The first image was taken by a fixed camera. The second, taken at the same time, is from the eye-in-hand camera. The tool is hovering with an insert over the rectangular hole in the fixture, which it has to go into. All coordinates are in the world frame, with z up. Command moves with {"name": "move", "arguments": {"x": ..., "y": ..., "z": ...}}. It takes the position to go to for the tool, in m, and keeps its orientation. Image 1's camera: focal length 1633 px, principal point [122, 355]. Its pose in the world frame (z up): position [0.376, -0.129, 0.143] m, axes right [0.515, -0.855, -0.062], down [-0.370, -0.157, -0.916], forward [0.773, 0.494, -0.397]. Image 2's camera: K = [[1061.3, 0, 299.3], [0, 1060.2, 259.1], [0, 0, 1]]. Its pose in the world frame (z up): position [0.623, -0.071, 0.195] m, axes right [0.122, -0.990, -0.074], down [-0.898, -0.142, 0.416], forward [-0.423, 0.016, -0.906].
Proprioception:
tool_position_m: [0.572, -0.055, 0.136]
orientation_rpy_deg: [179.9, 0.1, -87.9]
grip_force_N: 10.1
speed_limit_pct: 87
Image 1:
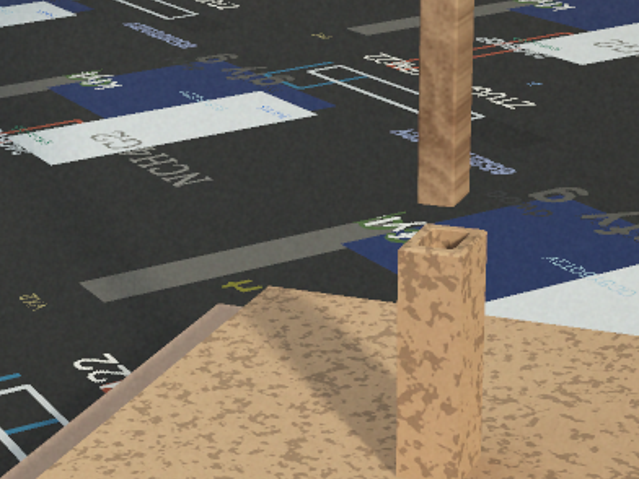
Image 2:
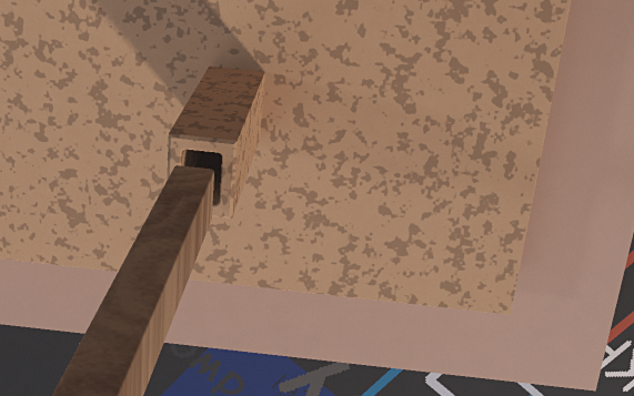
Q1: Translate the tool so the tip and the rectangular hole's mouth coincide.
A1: {"name": "move", "arguments": {"x": 0.572, "y": -0.055, "z": 0.130}}
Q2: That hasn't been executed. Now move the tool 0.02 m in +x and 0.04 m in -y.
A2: {"name": "move", "arguments": {"x": 0.592, "y": -0.095, "z": 0.136}}
